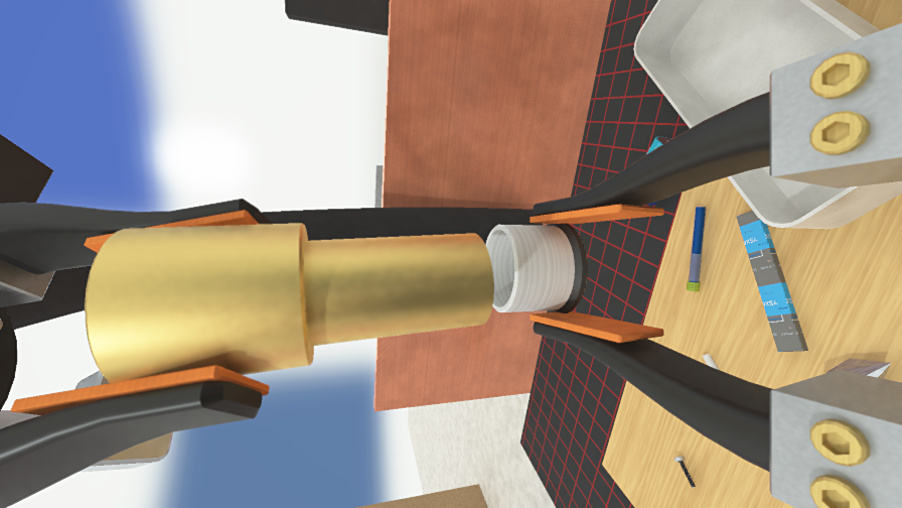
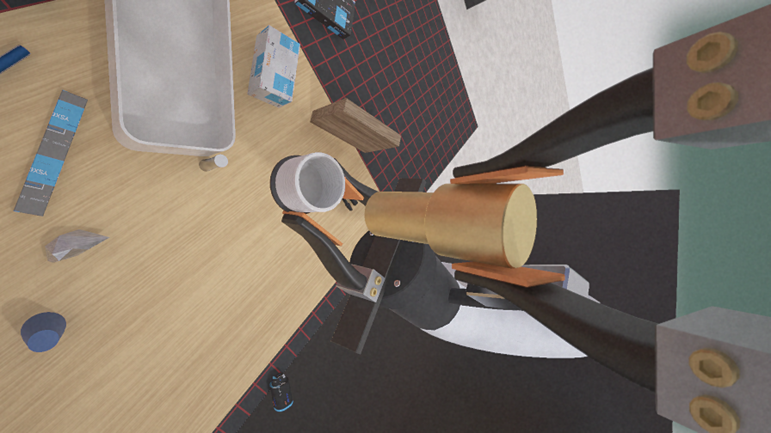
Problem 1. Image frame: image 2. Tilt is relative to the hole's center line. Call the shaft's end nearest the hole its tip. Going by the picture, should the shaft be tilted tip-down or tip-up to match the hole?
tip-down

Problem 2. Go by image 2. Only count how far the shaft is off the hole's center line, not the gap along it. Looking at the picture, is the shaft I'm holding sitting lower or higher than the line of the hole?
lower

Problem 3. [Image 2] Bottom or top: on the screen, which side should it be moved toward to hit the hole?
top

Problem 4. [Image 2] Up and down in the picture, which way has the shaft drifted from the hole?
Down

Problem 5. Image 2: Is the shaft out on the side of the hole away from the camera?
Yes

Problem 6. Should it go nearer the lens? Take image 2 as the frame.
Yes

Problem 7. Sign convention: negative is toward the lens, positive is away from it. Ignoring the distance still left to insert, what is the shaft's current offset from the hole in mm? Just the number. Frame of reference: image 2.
21
